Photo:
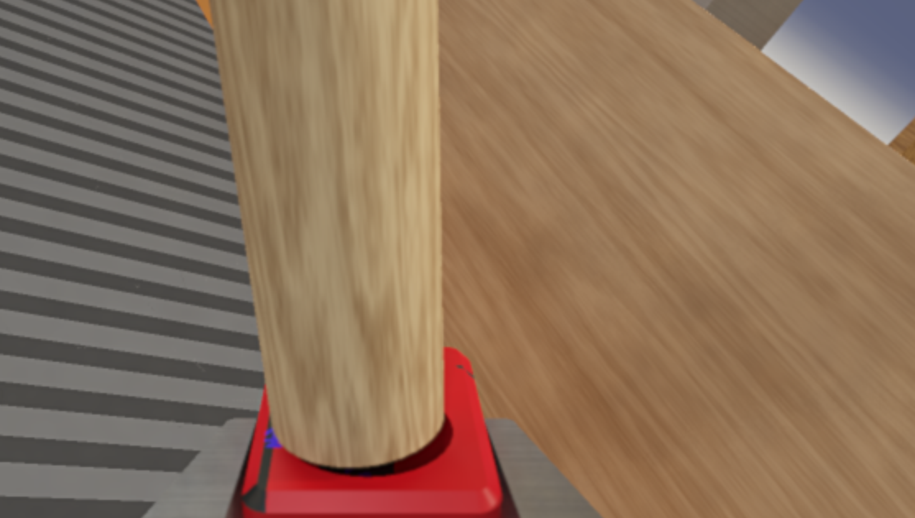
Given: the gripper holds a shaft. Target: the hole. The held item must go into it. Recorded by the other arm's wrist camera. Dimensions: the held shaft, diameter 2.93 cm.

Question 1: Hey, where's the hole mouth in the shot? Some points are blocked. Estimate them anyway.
(367, 428)

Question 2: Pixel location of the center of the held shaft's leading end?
(357, 413)

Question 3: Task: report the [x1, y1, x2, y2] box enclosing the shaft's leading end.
[272, 368, 443, 467]

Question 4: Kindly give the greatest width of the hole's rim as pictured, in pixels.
171

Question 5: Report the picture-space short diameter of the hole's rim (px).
90

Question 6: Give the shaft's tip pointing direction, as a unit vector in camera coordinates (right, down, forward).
[0.06, 0.84, 0.54]

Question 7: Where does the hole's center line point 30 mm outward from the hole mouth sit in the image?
(368, 265)

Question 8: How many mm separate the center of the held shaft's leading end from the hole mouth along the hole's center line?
4 mm

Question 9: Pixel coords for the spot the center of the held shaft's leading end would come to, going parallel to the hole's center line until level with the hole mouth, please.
(357, 432)

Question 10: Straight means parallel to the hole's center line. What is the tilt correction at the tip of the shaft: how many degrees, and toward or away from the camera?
3.7° toward the camera

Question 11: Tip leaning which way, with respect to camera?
Away from the camera.
